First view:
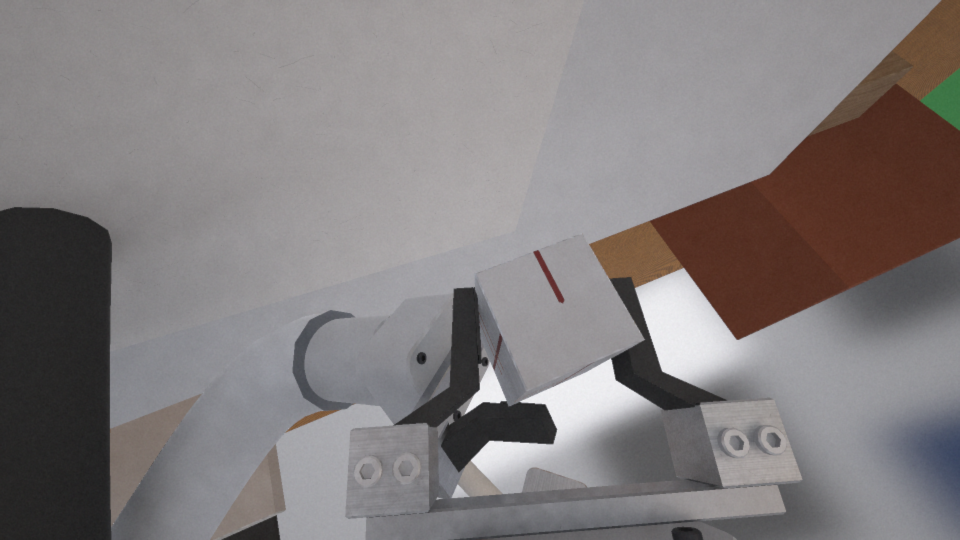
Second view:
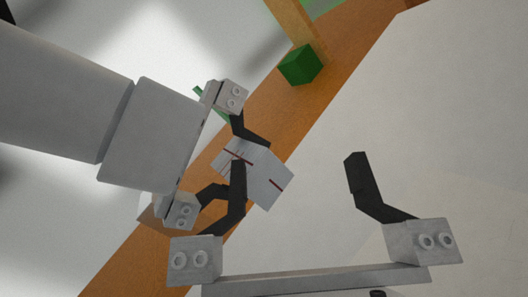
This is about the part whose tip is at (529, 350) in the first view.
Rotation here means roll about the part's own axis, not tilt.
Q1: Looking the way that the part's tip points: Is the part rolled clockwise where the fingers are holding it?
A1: no

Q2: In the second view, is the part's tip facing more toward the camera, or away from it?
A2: toward
